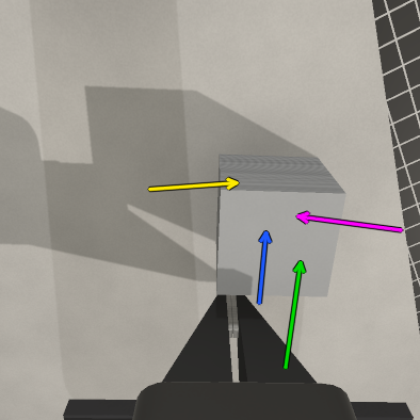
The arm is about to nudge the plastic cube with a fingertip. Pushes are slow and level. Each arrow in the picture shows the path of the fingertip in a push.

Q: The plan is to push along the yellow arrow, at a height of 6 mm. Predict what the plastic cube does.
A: It slides, and turns clockwise by about 5° (seen from above).
